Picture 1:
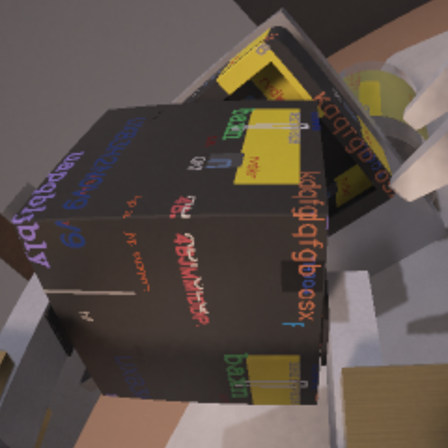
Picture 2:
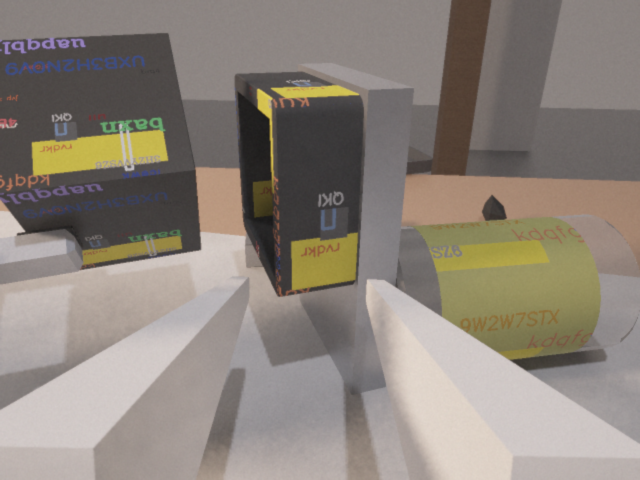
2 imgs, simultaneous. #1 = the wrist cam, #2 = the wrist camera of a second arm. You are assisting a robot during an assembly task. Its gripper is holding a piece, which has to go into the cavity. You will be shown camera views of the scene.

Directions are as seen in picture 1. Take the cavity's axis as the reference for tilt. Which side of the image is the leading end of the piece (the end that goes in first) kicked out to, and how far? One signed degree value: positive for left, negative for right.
2°
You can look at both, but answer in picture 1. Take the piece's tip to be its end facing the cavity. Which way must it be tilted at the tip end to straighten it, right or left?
right
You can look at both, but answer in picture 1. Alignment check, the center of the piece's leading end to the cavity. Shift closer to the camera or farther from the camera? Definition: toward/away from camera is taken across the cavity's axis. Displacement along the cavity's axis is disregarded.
farther
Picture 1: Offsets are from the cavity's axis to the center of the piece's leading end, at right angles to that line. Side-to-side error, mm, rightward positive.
-12 mm
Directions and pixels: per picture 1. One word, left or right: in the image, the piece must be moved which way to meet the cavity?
right
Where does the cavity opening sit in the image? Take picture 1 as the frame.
(261, 176)
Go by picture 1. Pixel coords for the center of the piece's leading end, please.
(217, 192)
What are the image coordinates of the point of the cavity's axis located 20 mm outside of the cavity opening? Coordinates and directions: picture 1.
(255, 207)
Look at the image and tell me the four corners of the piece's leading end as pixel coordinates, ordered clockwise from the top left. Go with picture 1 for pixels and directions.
(108, 109), (316, 99), (312, 265), (147, 264)
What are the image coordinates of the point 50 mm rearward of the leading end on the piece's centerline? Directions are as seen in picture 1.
(183, 323)
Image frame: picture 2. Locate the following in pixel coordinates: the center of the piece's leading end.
(186, 149)
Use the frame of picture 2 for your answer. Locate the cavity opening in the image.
(254, 178)
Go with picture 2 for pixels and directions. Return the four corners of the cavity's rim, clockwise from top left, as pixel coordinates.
(237, 90), (270, 118), (275, 278), (244, 218)
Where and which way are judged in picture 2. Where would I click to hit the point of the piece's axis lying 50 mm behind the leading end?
(35, 166)
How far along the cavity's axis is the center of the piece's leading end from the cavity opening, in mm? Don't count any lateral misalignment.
24 mm
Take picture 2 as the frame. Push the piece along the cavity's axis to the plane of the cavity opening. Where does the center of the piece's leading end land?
(251, 145)
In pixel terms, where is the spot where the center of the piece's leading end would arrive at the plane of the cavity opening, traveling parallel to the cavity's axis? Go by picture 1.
(230, 156)
